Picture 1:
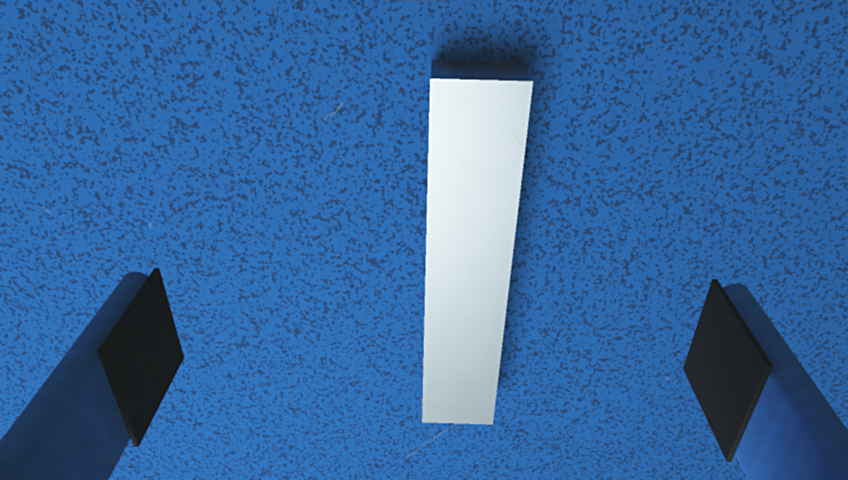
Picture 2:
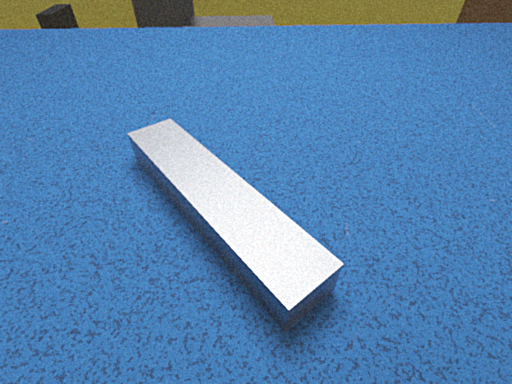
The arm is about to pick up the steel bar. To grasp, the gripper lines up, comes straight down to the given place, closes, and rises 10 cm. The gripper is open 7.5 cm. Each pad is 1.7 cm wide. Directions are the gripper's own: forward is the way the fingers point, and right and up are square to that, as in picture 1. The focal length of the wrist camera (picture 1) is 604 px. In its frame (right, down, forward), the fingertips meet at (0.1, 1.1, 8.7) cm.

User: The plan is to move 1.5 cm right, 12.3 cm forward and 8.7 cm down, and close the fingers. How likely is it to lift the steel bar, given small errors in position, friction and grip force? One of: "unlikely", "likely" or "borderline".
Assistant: unlikely

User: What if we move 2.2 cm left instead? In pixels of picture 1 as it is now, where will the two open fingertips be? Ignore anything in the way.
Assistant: (21, 311) and (540, 322)

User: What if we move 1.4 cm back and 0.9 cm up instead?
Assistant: (110, 337) and (759, 351)

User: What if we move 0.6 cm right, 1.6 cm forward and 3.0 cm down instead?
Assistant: (271, 380) and (660, 389)

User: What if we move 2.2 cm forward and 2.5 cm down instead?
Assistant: (241, 341) and (625, 350)

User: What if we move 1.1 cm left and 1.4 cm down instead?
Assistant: (121, 381) and (600, 392)

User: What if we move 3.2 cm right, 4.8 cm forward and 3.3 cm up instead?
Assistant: (408, 5) and (825, 10)

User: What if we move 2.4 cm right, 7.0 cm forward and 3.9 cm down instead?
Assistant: (384, 263) and (658, 268)

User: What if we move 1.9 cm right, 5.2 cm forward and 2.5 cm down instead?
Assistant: (357, 256) and (674, 262)
